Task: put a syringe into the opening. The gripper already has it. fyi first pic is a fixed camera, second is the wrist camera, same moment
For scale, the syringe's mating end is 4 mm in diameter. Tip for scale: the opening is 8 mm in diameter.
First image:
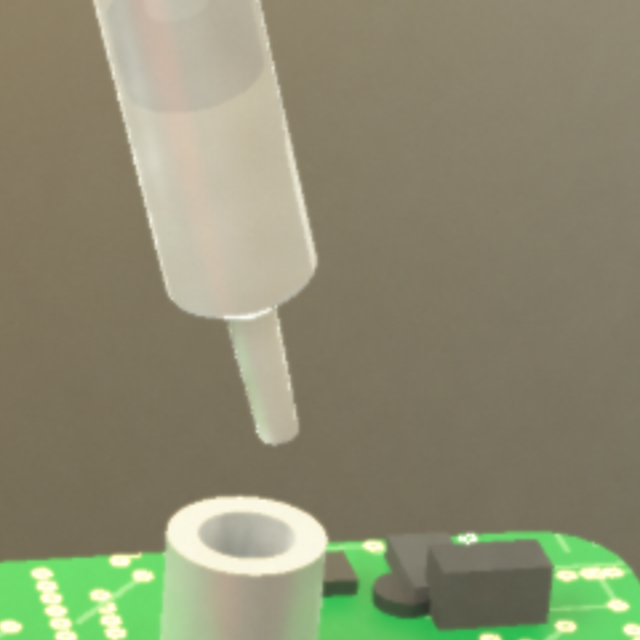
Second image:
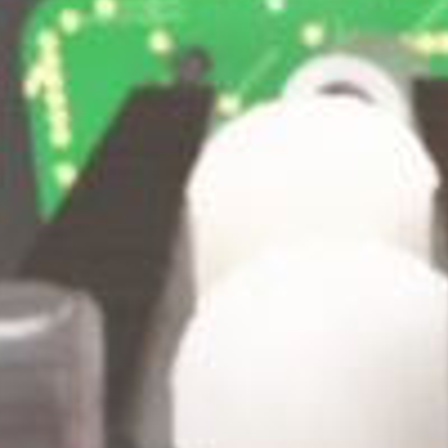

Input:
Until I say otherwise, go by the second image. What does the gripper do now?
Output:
Swing the syringe's rear end 15.9 degrees left and 7.9 degrees toward the bottom of the picture, pivoting on its tip. Shift the syringe 1.9 mm right. Then slide it straight in.
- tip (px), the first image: [278, 431]
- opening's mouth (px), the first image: [246, 535]
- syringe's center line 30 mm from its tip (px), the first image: [204, 117]
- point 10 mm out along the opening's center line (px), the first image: [255, 424]
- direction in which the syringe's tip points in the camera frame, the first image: [0.18, 0.77, 0.61]
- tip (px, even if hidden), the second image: [298, 144]
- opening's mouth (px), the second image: [342, 120]
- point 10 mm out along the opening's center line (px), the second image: [316, 145]
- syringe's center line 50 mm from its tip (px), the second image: [310, 231]
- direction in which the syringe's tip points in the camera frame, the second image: [-0.04, -0.12, 0.99]
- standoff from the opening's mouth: 9.3 mm
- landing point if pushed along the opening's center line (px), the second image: [323, 121]
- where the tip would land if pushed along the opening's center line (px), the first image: [270, 533]
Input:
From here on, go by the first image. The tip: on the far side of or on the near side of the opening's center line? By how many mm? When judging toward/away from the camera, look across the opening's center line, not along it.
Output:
far side, 0.5 mm
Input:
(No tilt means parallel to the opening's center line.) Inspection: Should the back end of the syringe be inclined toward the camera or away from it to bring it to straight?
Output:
The back end should be inclined 11.0° away from the camera.
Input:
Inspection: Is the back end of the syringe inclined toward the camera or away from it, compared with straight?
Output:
The back end is inclined 11.0° toward the camera.
